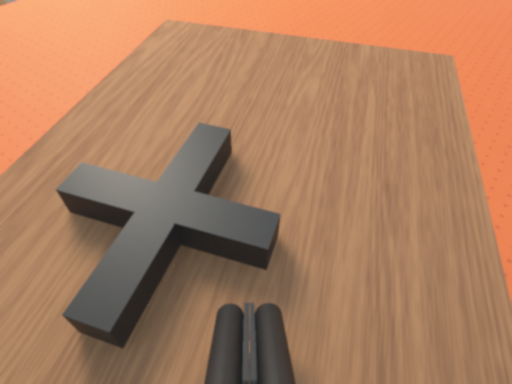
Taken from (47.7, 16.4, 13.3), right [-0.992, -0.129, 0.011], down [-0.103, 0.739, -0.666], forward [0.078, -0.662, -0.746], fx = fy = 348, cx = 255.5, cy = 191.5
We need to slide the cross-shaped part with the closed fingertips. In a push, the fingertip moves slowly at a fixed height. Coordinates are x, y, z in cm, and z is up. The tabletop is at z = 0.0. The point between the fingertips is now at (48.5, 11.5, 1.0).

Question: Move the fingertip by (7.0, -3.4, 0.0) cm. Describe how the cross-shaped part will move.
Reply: It slides, and turns clockwise by about 45° (seen from above).

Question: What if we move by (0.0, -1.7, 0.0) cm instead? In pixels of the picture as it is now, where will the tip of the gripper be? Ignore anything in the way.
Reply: (255, 274)
